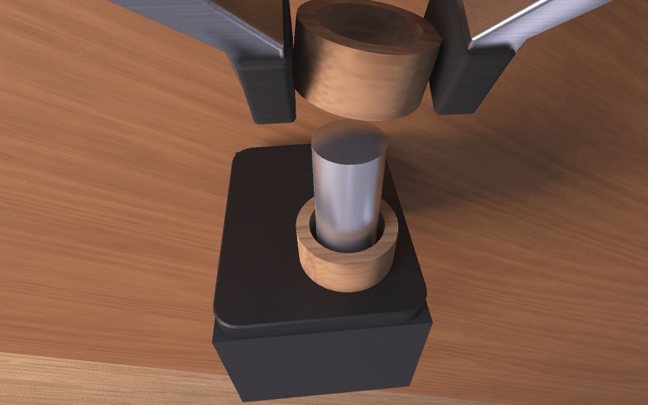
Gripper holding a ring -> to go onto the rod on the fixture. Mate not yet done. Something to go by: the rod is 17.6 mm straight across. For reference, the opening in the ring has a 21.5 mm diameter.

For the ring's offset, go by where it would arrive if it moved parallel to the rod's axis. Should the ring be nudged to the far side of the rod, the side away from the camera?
No
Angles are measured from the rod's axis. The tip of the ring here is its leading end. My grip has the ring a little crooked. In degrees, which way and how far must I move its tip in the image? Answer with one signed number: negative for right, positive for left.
-9.0°
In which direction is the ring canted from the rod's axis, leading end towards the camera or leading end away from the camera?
Towards
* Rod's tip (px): (349, 140)
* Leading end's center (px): (356, 85)
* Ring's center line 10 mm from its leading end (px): (366, 40)
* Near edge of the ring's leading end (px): (356, 120)
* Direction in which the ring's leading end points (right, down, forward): [-0.14, 0.71, 0.69]
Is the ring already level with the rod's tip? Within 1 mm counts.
No
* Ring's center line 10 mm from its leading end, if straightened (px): (358, 40)
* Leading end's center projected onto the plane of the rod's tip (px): (354, 127)
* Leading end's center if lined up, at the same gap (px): (350, 98)
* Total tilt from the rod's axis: 9.2°
